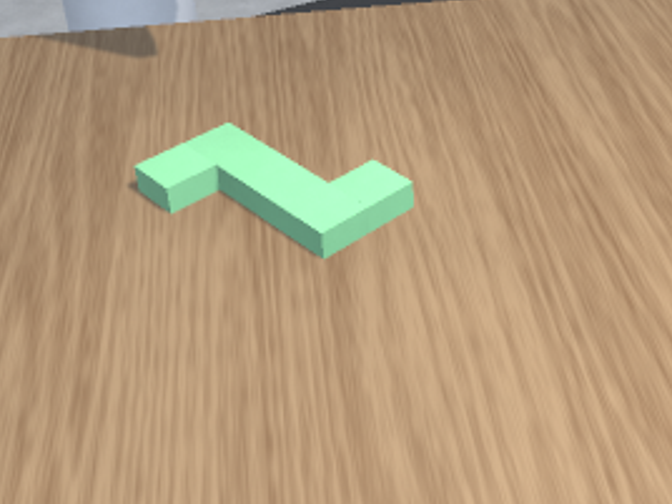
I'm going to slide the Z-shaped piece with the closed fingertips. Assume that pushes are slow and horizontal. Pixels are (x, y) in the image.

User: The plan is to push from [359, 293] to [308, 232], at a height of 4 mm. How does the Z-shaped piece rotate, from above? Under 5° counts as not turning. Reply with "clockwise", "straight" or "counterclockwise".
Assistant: straight
